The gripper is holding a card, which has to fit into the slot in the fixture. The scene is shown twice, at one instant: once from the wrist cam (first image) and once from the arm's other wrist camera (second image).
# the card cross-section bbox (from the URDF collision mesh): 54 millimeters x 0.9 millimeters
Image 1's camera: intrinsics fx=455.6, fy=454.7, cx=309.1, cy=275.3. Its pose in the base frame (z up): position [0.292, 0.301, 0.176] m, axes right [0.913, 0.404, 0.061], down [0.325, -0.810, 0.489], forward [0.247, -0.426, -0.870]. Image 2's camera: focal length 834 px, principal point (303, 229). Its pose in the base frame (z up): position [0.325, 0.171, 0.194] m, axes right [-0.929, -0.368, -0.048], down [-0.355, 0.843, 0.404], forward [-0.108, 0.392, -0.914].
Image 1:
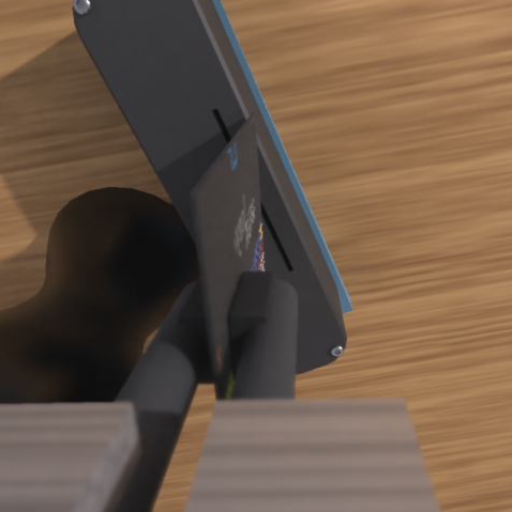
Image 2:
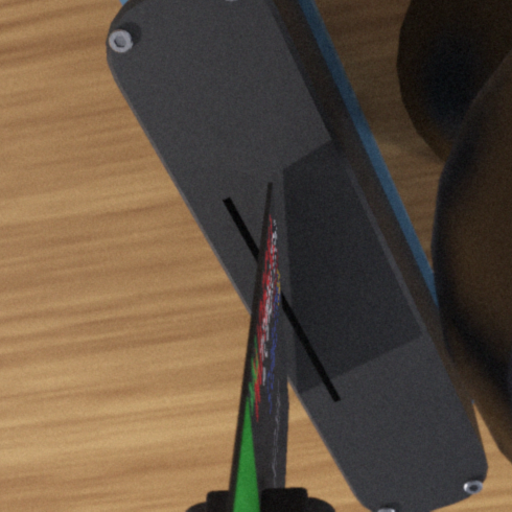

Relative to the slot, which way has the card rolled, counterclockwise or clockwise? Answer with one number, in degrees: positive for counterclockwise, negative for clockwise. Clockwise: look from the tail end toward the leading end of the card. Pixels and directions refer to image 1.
-22
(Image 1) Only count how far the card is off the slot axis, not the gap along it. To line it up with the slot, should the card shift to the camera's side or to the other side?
the camera's side
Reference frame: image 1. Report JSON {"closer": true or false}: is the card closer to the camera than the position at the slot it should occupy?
{"closer": false}
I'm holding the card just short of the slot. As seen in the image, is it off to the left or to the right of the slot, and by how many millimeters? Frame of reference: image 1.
To the right, 1.7 mm
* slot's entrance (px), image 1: (255, 196)
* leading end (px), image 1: (259, 205)
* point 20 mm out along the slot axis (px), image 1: (250, 216)
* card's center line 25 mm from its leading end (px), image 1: (253, 233)
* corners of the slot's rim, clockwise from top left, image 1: (212, 112), (218, 110), (293, 268), (288, 270)
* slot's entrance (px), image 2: (285, 306)
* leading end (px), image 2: (279, 301)
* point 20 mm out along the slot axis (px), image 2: (281, 364)
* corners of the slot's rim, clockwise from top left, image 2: (223, 202), (231, 199), (340, 398), (333, 400)
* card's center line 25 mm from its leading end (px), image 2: (273, 376)
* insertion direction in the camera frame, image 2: [0.02, -0.47, 0.88]
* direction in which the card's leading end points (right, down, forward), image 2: [0.02, -0.47, 0.88]
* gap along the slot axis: 1.7 mm
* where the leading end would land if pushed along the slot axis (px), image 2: (279, 296)
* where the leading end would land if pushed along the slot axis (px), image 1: (259, 204)
